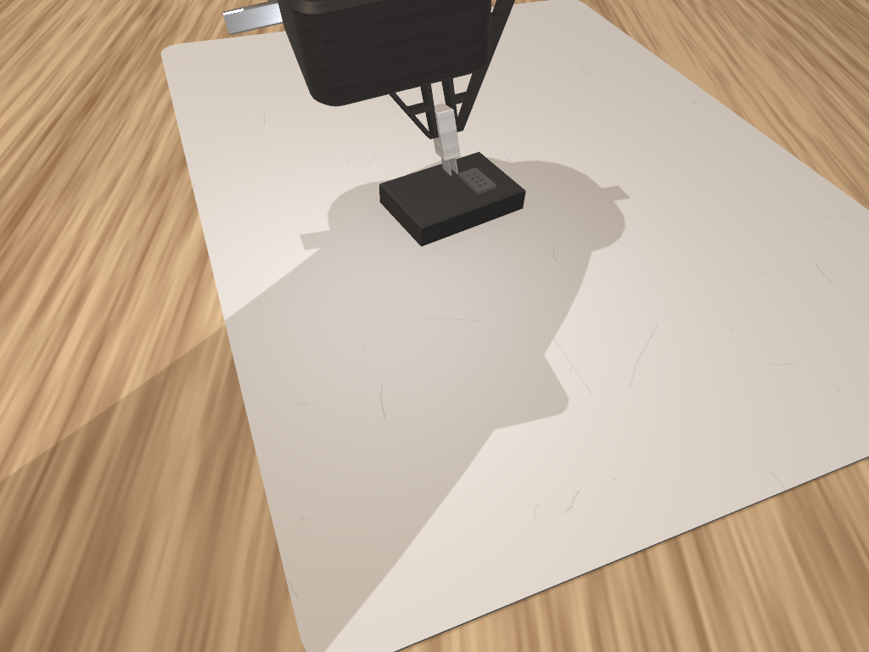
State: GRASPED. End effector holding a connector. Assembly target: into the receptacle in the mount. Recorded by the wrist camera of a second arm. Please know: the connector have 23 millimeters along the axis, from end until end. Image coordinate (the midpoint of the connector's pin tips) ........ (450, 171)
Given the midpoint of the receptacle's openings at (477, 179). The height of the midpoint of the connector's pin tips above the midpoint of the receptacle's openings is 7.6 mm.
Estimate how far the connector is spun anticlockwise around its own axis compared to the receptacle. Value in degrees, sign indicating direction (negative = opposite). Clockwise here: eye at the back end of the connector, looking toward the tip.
-14

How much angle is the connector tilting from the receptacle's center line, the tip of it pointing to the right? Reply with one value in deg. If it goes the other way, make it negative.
13

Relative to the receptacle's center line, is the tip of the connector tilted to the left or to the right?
Right

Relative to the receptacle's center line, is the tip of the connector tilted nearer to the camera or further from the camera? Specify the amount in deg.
Nearer, 13°

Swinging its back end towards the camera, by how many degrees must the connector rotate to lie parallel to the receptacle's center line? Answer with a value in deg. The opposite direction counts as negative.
13

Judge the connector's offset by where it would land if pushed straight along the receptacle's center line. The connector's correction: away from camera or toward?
Away from the camera.

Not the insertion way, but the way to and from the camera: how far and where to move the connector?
7.7 mm farther from the camera

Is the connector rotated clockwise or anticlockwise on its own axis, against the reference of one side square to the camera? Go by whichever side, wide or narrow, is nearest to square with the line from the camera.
Anticlockwise

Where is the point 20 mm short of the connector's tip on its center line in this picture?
(441, 116)

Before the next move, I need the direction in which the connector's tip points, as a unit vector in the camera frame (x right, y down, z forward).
[0.17, 0.82, 0.54]

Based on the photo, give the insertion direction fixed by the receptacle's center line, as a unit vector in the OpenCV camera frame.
[-0.04, 0.67, 0.74]

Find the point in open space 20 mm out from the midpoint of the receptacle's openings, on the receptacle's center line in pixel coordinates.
(482, 132)

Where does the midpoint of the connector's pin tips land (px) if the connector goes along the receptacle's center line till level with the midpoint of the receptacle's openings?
(449, 188)
